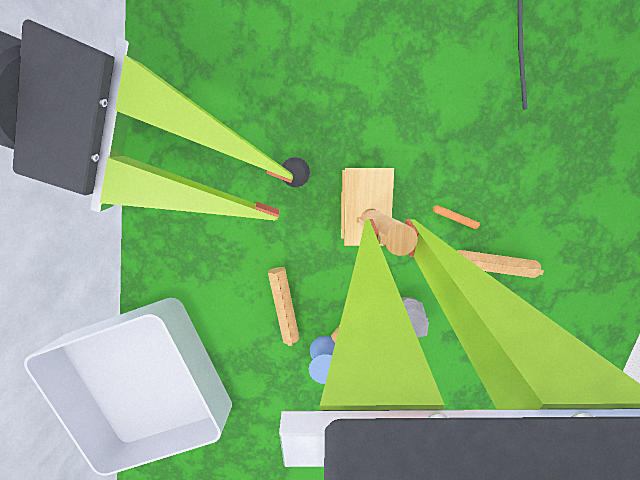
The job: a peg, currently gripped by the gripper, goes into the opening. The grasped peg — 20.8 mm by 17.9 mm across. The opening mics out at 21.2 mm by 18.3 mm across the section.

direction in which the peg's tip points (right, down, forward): [-0.01, -0.21, 0.98]
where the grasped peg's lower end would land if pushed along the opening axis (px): (371, 219)
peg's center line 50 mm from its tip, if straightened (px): (387, 230)
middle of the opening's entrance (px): (371, 219)

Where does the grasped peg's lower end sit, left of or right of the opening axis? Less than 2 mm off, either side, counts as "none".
none
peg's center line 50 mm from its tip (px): (387, 230)
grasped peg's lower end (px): (373, 220)

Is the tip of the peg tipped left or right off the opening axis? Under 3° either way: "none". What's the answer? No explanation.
none

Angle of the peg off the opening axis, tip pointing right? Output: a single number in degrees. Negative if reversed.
0
